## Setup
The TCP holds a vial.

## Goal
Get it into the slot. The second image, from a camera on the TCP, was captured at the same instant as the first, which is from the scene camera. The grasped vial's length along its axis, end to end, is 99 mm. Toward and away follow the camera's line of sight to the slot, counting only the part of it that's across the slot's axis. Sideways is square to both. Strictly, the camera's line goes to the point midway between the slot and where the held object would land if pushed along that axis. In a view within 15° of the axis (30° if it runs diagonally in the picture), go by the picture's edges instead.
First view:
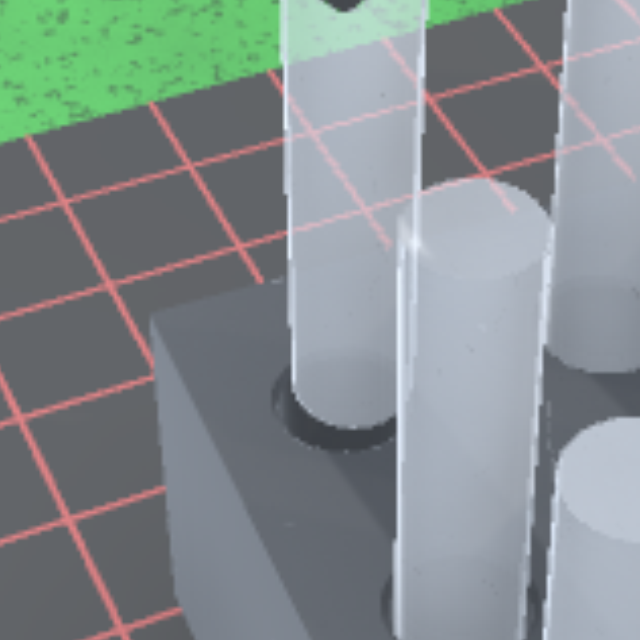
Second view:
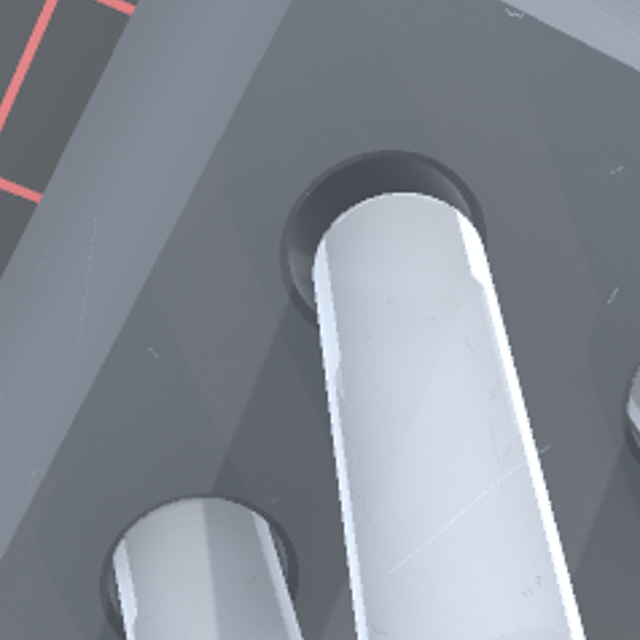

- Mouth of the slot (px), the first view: [344, 398]
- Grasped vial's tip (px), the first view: [353, 384]
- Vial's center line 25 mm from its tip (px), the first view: [353, 246]
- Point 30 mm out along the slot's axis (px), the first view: [342, 206]
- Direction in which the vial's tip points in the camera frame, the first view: [-0.03, 0.62, 0.79]
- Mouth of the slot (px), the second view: [384, 250]
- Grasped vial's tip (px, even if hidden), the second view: [398, 265]
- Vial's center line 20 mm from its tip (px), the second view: [421, 386]
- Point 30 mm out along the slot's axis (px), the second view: [460, 400]
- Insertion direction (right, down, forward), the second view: [-0.19, -0.45, 0.87]
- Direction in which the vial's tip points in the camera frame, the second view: [-0.09, -0.54, 0.84]
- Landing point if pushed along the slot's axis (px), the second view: [394, 256]
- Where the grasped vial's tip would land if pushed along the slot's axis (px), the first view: [353, 396]

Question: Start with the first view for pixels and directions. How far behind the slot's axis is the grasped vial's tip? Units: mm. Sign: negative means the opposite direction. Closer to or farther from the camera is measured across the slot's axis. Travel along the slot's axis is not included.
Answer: 0

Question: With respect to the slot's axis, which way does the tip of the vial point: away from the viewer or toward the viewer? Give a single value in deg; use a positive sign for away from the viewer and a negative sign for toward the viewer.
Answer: 8

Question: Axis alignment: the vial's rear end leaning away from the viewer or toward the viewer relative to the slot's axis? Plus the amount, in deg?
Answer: 8° toward

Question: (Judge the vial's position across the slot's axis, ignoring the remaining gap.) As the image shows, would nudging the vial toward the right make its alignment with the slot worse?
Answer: Yes

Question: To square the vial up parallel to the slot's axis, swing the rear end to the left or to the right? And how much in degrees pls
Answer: 0°
